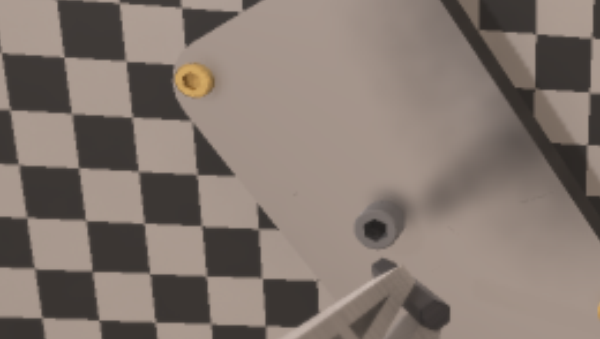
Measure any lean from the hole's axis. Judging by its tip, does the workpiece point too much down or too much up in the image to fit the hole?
down
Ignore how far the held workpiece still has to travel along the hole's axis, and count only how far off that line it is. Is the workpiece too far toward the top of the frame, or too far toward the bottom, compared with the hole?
Too far toward the bottom
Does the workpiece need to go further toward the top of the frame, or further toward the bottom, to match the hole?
Further toward the top
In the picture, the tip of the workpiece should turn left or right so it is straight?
right
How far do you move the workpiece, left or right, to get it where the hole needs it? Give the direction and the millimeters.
4.2 mm left
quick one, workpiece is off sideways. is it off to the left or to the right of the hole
to the right
